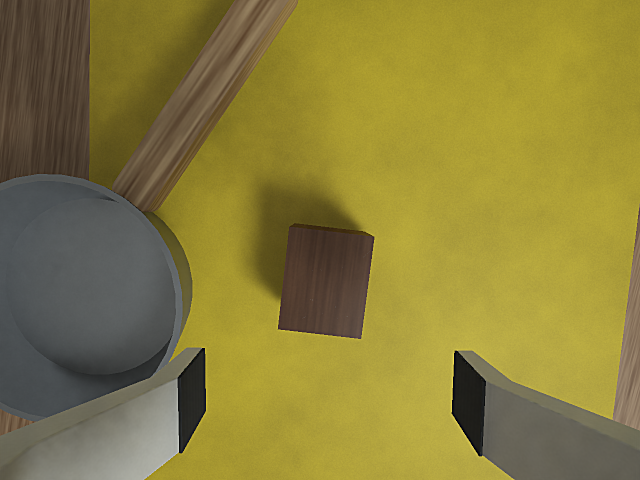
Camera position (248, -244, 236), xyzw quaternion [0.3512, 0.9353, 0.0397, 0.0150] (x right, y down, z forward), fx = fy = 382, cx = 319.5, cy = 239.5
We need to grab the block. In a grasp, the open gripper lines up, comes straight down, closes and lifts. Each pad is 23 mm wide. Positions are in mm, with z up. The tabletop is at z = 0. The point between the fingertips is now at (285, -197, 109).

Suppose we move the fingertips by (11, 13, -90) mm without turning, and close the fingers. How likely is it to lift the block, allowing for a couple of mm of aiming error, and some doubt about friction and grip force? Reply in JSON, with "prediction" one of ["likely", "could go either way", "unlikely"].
{"prediction": "unlikely"}

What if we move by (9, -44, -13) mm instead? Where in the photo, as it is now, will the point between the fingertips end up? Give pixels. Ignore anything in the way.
(232, 294)

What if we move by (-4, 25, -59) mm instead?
(364, 358)

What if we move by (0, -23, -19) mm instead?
(289, 316)

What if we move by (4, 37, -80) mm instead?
(364, 368)

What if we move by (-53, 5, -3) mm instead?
(455, 289)

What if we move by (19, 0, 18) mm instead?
(282, 448)
